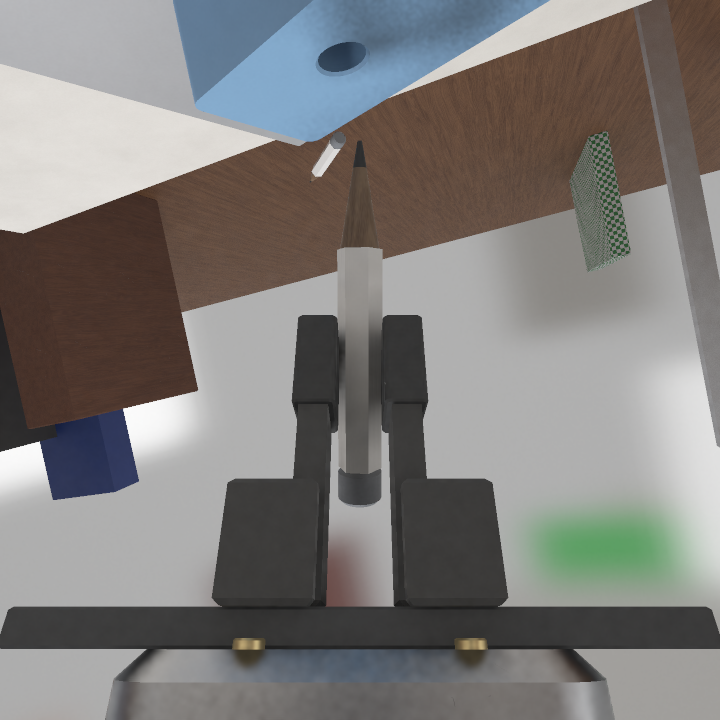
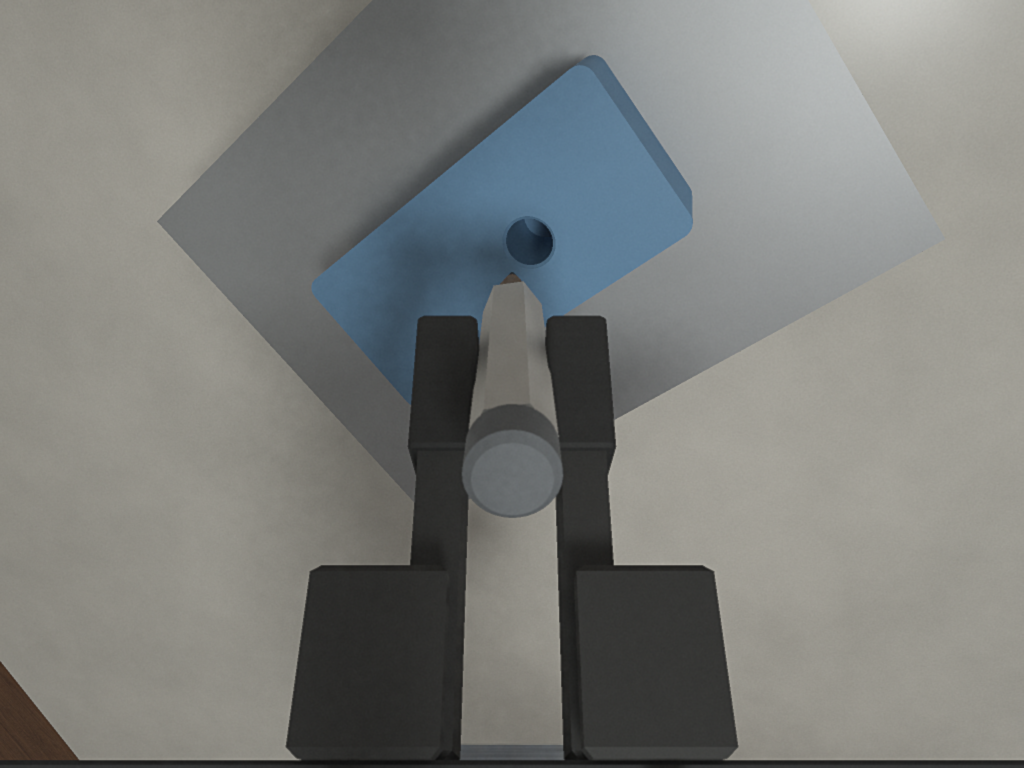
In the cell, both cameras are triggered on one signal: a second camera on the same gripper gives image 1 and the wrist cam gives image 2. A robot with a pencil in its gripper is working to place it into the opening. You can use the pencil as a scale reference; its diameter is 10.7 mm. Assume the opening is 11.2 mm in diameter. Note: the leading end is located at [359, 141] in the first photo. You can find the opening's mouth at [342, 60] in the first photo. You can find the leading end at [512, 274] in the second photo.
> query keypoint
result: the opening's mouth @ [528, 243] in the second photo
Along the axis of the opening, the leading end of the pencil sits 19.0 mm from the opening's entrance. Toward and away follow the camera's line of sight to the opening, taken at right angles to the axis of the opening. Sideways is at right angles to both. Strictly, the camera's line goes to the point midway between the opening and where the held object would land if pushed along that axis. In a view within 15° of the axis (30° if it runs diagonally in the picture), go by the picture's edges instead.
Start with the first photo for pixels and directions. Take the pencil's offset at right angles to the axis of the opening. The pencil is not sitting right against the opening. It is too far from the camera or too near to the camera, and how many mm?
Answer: Too near to the camera, by 1 mm.
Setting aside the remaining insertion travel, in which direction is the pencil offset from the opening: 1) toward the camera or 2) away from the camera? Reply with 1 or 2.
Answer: 1
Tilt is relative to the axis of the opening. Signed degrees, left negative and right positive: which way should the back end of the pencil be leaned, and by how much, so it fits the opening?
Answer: +12°
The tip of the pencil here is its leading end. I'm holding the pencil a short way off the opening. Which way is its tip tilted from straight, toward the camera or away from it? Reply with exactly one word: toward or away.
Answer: toward
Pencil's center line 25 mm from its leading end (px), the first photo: [359, 253]
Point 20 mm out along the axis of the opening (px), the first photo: [360, 147]
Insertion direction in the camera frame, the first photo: [-0.20, -0.98, -0.02]
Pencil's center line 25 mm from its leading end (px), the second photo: [512, 309]
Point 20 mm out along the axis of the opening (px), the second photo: [511, 271]
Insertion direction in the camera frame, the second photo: [0.20, -0.47, 0.86]
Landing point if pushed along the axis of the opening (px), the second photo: [528, 246]
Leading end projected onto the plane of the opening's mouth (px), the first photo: [342, 57]
